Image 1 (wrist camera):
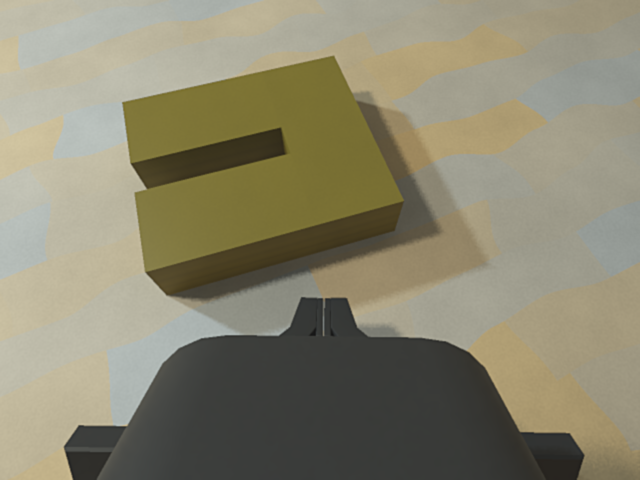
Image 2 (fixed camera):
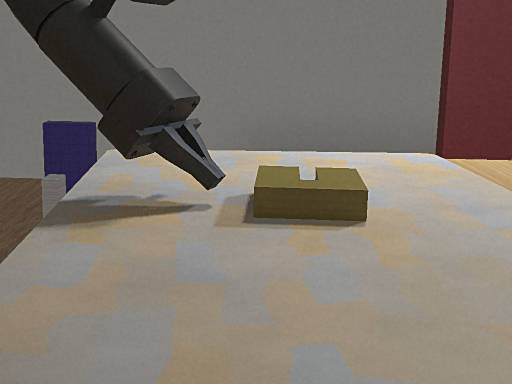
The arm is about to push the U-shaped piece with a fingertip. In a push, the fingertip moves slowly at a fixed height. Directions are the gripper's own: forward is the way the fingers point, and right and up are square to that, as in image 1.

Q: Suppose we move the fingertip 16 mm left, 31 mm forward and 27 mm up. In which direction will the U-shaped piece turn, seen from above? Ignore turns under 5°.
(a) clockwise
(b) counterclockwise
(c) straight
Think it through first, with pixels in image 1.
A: The push goes from [323, 315] to [277, 198].
In image 1, it goes mostly up.
The center of mass is at [262, 164]. Projected to the push's height, it's at [260, 156].
The push's line passes through the center of mass.
Pushing up, through the center of mass, slides it with almost no turn.
Answer: c
